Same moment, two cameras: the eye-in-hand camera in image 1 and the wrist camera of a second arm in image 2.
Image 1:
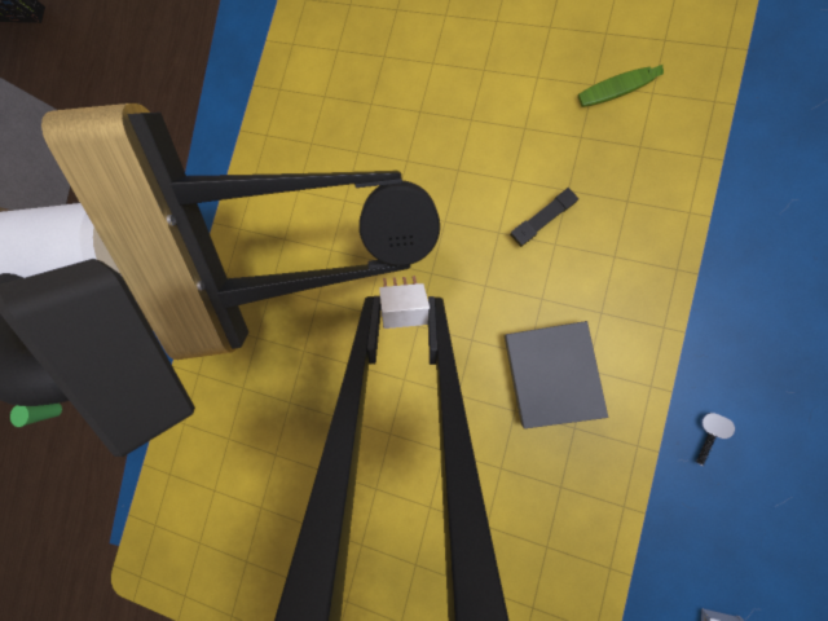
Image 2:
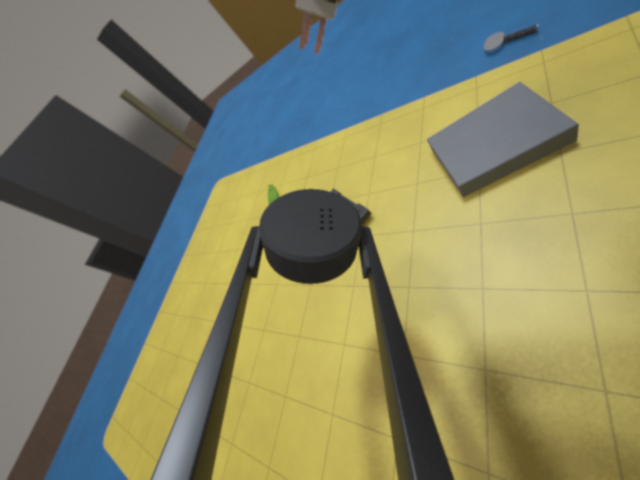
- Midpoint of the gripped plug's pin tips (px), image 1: (399, 282)
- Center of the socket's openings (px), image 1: (401, 241)
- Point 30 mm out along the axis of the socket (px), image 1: (401, 265)
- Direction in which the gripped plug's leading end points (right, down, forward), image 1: [-0.15, -0.68, 0.72]
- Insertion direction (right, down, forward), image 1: [-0.04, -0.51, 0.86]
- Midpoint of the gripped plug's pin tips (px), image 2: (310, 47)
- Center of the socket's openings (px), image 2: (326, 218)
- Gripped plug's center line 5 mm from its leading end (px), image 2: (315, 21)
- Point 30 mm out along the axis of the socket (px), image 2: (329, 151)
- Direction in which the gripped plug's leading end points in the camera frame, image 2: [-0.24, 0.70, 0.67]
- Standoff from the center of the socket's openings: 57.6 mm
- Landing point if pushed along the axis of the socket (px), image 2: (312, 219)
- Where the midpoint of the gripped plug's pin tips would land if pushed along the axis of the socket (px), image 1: (399, 231)

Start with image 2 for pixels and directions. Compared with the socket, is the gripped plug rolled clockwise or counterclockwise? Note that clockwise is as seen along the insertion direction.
Clockwise

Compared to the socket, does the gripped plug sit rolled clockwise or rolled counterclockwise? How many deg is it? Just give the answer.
4.5° clockwise

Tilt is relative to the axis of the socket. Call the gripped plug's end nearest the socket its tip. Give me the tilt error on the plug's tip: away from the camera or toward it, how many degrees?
Toward the camera, 5.5°

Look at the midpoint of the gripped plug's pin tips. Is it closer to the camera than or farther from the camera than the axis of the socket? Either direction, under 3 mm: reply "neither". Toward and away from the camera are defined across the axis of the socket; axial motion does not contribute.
neither

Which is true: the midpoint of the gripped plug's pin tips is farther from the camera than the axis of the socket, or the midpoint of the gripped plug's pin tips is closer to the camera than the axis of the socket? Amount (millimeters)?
0.6 mm closer

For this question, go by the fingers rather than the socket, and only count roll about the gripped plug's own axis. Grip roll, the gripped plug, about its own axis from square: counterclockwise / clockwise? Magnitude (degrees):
0.0°

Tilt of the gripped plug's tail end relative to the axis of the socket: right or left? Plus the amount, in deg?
12.9° right

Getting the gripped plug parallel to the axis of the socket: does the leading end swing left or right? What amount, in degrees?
12.9° right

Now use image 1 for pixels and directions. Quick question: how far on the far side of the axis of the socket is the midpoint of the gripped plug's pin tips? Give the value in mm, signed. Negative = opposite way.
-5.4

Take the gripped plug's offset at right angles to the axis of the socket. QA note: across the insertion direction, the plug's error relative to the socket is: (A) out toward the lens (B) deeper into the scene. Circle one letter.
A

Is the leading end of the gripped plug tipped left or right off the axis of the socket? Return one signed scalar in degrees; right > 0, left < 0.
-6.4
